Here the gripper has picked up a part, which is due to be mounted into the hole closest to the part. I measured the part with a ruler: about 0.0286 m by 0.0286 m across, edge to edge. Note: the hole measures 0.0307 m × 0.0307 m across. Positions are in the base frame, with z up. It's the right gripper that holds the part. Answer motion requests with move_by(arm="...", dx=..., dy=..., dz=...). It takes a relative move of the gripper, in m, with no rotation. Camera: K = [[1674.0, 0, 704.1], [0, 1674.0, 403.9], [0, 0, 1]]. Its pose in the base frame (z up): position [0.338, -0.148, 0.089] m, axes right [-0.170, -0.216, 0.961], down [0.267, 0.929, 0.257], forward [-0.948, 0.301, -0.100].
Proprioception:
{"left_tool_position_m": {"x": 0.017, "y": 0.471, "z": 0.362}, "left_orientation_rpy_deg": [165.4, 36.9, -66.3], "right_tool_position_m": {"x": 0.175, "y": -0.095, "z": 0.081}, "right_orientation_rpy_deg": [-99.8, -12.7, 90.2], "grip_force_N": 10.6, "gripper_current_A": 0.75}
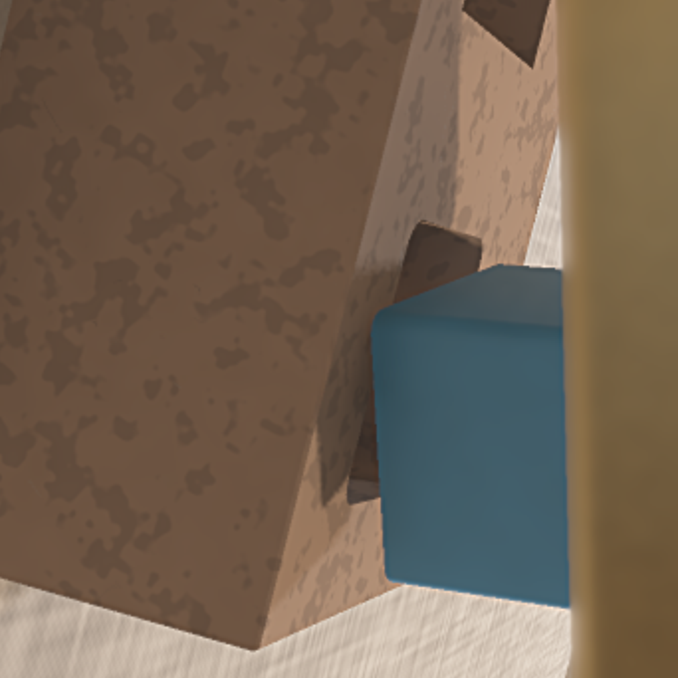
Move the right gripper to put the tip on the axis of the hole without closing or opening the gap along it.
move_by(arm="right", dx=-0.008, dy=-0.002, dz=0.000)
